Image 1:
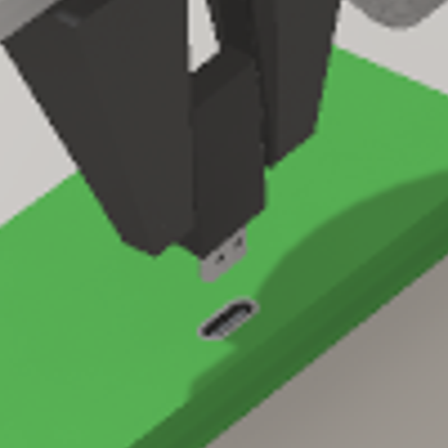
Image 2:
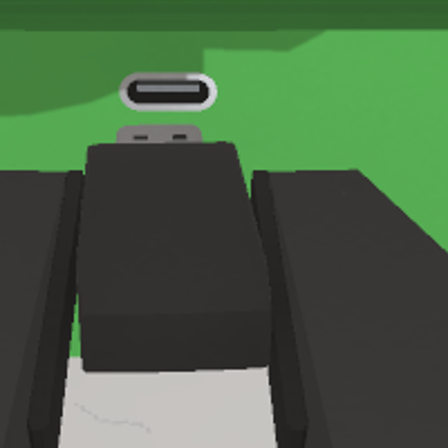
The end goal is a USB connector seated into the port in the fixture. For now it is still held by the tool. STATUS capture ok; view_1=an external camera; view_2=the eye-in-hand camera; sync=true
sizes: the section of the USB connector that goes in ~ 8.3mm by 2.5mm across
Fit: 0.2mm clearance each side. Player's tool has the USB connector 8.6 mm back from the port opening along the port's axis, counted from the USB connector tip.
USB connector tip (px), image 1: [223, 264]
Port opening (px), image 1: [227, 319]
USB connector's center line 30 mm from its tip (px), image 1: [210, 95]
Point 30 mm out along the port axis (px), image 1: [210, 134]
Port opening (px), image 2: [168, 91]
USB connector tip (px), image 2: [158, 135]
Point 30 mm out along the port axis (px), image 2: [152, 269]
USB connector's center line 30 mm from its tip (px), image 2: [173, 316]
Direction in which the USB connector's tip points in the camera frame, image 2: [-0.04, -0.27, 0.96]
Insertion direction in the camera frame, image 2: [0.04, -0.37, 0.93]
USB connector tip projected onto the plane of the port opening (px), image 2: [162, 94]
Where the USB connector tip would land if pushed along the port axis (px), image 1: [228, 316]
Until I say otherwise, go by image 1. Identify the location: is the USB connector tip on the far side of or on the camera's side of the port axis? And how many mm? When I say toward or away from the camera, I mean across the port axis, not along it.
Far side, 1 mm
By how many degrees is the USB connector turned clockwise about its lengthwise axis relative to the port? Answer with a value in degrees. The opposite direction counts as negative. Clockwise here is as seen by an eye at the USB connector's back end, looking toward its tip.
1
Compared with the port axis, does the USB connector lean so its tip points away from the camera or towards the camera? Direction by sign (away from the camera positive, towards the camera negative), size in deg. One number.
7
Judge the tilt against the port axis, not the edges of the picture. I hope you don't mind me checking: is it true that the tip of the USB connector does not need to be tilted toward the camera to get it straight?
No
